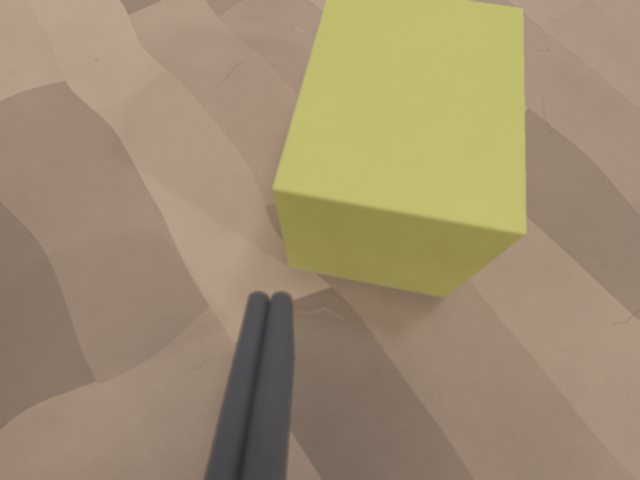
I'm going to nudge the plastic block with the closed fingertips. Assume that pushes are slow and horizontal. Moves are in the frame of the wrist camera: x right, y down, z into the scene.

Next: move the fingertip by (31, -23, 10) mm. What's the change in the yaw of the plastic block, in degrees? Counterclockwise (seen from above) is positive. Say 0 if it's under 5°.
14

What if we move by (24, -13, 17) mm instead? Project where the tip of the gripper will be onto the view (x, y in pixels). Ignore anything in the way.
(371, 267)

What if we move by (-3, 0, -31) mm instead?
(222, 382)

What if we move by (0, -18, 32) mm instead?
(285, 245)

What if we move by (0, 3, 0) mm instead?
(272, 343)

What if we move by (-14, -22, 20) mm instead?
(232, 233)
